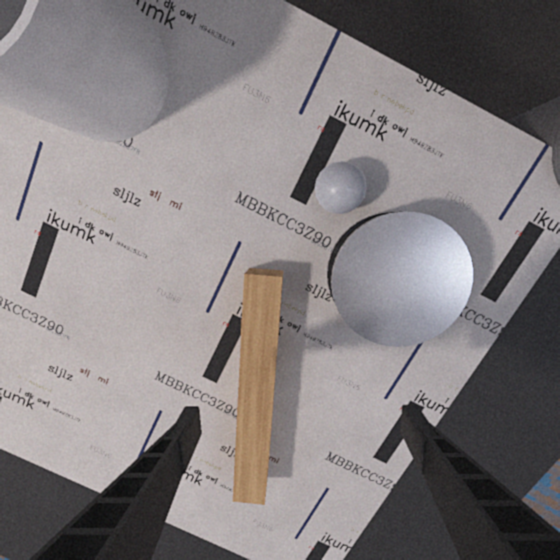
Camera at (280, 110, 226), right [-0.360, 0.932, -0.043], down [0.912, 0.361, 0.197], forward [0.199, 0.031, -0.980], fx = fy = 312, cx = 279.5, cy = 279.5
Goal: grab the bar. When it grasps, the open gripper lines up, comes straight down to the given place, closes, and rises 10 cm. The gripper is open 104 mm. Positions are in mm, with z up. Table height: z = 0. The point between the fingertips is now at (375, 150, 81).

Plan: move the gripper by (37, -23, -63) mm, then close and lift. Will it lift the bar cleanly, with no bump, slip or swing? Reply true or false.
true

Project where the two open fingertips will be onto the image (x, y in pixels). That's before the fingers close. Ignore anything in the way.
(181, 396) and (321, 395)

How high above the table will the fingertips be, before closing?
18 mm
